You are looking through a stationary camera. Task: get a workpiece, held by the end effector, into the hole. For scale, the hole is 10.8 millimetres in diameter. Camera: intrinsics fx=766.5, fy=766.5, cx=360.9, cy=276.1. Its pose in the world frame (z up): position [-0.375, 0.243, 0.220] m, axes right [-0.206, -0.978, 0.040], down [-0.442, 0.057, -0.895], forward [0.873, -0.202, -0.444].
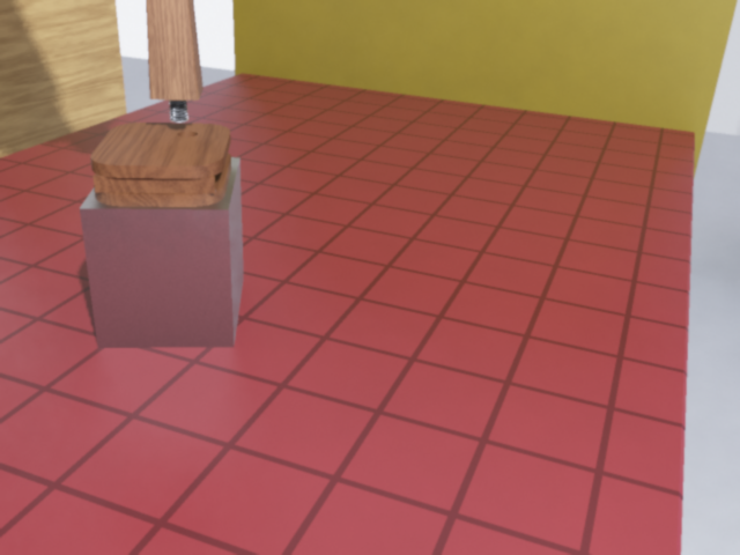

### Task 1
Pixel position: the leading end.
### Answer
(179, 120)
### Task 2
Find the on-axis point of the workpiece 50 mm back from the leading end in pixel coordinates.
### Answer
(172, 25)
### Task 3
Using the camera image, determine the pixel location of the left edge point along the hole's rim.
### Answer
(177, 134)
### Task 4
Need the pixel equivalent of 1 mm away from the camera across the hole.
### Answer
0.5
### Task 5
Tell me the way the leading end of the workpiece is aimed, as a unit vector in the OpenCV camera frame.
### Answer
[-0.04, 0.88, 0.47]
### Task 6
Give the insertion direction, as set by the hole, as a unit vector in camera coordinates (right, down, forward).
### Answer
[-0.04, 0.90, 0.44]
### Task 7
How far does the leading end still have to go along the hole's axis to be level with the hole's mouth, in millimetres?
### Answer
6.4 mm
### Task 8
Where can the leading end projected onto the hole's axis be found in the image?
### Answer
(186, 122)
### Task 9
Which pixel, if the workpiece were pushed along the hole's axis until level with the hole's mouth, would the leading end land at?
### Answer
(180, 131)
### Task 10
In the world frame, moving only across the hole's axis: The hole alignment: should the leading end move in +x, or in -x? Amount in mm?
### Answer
Can't tell exactly from this view: somewhere between 12.0 mm -x and 2.0 mm -x. A closer look or another angle would help.
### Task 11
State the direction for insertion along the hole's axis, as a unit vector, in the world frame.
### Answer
[0.00, 0.00, -1.00]
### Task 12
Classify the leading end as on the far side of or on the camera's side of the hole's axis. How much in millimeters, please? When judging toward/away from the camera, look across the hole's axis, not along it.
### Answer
Can't tell exactly from this view: somewhere between 1.0 mm to the camera's side and 9.0 mm to the far side. A closer look or another angle would help.
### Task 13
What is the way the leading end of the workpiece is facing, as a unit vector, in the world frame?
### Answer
[0.03, -0.01, -1.00]
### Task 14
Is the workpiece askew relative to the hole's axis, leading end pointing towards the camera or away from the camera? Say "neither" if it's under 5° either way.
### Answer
neither
